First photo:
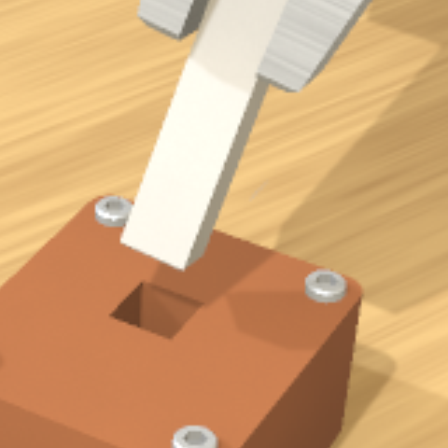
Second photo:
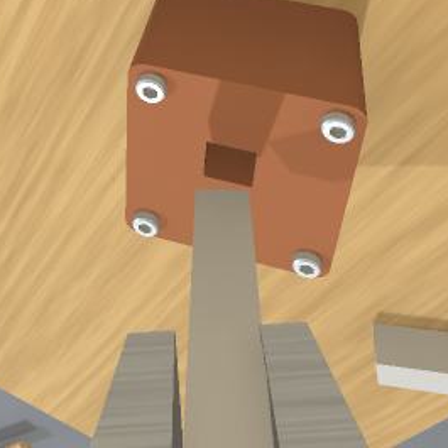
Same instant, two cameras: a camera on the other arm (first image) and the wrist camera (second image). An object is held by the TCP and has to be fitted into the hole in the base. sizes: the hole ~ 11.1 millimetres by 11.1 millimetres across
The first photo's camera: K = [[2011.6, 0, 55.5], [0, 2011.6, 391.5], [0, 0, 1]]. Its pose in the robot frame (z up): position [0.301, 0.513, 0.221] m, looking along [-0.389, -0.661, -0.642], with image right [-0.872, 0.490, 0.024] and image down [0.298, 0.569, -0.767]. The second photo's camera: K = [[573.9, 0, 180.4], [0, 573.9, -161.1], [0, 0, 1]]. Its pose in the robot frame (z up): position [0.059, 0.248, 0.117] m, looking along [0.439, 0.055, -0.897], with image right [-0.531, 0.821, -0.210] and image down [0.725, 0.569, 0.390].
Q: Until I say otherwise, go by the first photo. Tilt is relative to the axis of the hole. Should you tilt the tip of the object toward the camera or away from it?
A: away

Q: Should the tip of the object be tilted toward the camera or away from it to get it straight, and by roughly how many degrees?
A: Away from the camera, 18°

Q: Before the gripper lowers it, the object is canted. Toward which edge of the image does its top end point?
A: Right
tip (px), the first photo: (161, 250)
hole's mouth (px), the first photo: (156, 309)
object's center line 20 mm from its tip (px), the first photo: (206, 130)
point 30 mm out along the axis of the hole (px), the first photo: (168, 147)
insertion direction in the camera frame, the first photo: [-0.02, 0.77, 0.64]
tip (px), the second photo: (222, 214)
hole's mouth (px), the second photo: (229, 164)
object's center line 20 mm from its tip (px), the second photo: (224, 294)
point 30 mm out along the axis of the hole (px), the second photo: (206, 320)
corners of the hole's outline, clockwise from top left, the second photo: (206, 141), (257, 153), (252, 187), (203, 176)
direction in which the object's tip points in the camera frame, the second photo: [0.06, -0.02, 1.00]
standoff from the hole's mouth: 11 mm
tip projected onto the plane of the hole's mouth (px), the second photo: (229, 164)
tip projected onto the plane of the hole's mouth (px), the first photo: (156, 309)
